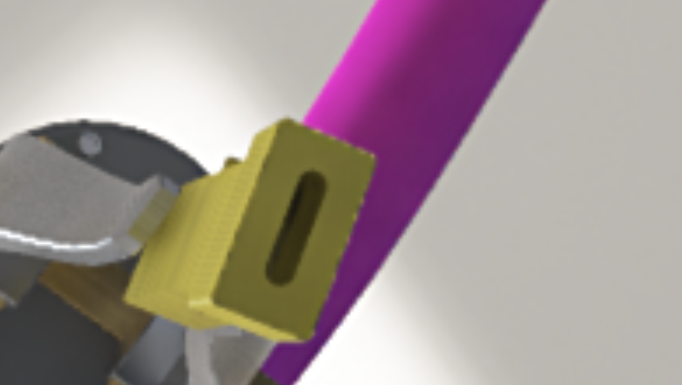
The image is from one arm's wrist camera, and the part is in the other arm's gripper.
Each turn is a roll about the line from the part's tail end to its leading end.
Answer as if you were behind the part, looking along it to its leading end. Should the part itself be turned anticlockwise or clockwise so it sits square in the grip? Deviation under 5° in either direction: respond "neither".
anticlockwise
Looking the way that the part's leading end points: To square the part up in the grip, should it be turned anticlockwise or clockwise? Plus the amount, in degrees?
14° anticlockwise
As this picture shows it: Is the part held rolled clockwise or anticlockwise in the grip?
anticlockwise
